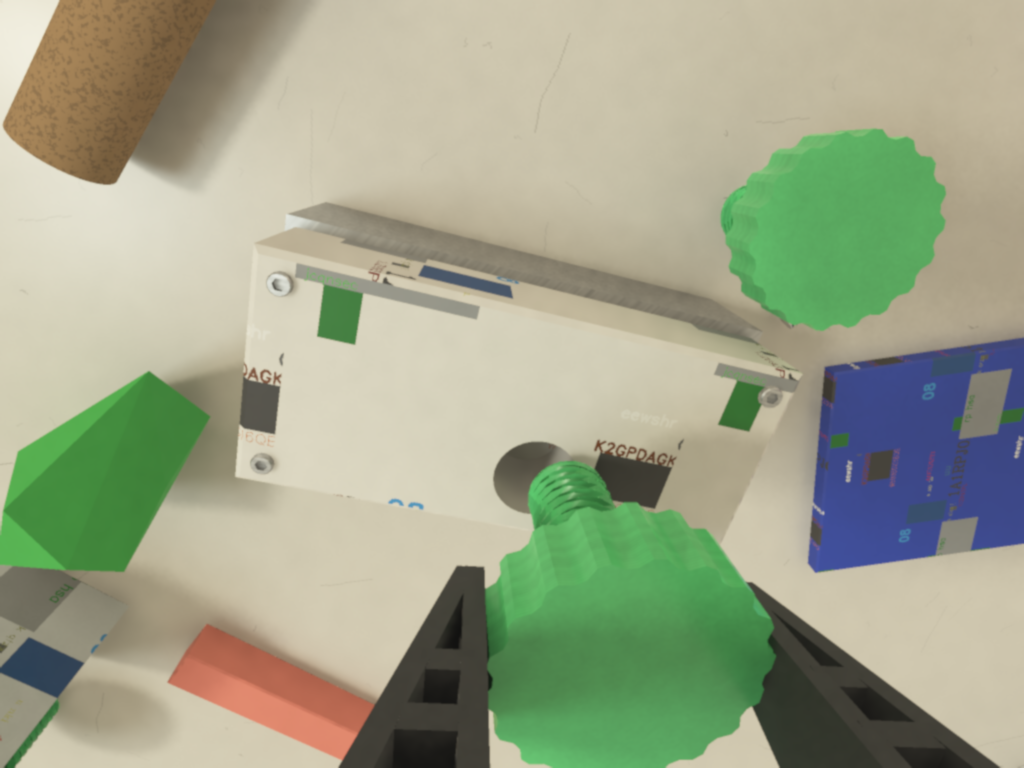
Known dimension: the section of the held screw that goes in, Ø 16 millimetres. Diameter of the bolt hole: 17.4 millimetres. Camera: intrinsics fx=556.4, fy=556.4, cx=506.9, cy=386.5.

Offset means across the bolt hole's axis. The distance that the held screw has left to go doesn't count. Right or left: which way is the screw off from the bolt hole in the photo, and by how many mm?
Right, 5 mm
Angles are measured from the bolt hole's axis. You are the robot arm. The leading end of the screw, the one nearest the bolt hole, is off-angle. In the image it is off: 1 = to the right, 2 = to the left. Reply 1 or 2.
2
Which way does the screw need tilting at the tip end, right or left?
Right
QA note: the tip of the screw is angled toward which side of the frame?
Left
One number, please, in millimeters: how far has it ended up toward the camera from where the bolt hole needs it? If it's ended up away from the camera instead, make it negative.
-3 mm
